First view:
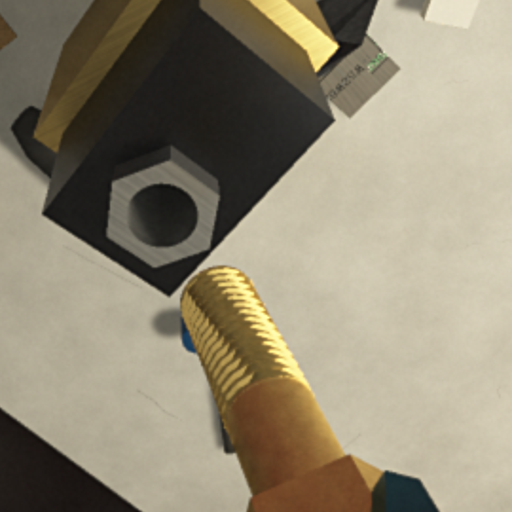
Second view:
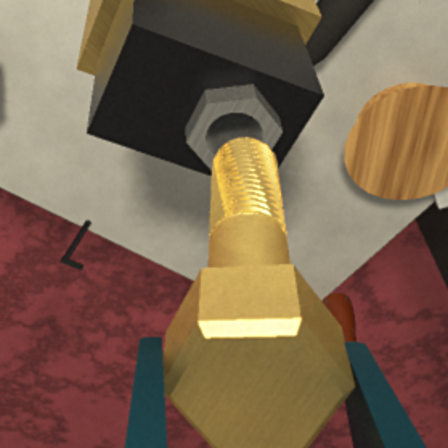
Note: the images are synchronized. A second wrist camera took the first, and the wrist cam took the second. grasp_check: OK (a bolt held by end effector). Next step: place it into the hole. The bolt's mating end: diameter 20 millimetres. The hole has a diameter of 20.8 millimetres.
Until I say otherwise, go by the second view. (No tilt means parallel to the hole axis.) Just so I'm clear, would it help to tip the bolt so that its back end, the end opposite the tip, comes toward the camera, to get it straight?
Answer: No
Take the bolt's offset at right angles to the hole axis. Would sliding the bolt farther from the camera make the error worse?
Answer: No
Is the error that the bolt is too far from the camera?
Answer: No
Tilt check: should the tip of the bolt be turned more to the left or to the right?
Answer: left
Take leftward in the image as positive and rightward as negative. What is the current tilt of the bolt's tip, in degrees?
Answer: -3°
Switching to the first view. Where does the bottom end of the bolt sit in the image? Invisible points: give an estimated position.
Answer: (216, 298)
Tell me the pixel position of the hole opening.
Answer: (162, 216)
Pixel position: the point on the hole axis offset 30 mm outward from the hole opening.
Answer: (161, 271)
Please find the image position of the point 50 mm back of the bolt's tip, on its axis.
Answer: (274, 422)
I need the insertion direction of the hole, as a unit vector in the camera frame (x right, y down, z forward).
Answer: [-0.01, -0.61, 0.79]
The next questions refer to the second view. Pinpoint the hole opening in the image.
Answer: (234, 136)
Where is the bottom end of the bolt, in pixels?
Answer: (244, 165)
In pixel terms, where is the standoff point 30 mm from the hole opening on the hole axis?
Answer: (242, 186)
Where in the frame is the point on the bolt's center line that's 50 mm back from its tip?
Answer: (248, 251)
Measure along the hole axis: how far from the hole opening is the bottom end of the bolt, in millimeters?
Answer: 38 mm
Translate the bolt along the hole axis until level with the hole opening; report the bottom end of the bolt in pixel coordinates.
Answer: (233, 102)
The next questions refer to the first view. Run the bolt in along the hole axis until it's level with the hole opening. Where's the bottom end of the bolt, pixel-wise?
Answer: (210, 224)
